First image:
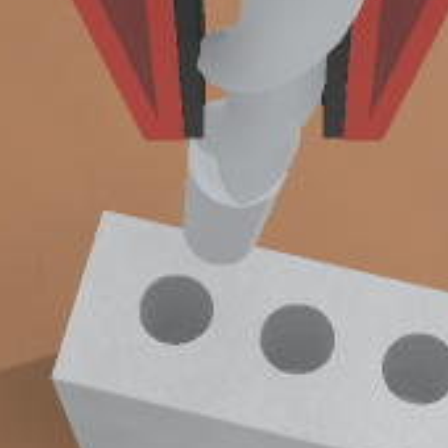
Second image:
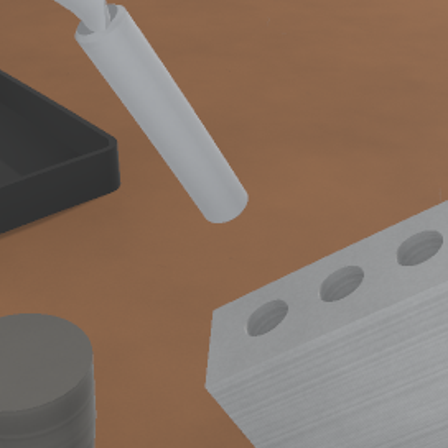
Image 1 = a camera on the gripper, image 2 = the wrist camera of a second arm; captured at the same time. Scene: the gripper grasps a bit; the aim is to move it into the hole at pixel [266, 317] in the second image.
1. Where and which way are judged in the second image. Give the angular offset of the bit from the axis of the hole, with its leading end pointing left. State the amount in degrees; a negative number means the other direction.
2

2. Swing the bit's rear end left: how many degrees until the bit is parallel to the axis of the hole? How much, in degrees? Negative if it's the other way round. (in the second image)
2

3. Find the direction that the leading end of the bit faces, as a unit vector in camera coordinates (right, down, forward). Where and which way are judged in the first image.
[-0.06, -0.04, 1.00]

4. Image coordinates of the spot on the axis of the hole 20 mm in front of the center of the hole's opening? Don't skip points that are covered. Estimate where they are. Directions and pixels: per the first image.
(167, 249)

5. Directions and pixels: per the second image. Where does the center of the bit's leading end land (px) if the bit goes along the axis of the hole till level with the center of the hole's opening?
(293, 298)

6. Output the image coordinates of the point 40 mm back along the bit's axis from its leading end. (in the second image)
(124, 57)

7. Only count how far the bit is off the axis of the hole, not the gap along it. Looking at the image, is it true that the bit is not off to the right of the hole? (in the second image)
No

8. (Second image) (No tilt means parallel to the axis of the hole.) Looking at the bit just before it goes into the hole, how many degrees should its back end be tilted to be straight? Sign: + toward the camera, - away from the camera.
-18°

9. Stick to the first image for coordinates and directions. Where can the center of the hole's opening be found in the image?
(176, 309)

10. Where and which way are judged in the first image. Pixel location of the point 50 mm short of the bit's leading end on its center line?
(240, 151)

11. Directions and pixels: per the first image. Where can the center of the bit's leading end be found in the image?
(221, 228)

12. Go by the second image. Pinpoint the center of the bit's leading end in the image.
(227, 207)

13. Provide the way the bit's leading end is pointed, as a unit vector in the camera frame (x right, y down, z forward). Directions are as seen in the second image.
[0.47, 0.44, 0.76]

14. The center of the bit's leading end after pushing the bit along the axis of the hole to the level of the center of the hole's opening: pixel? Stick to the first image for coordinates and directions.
(225, 306)
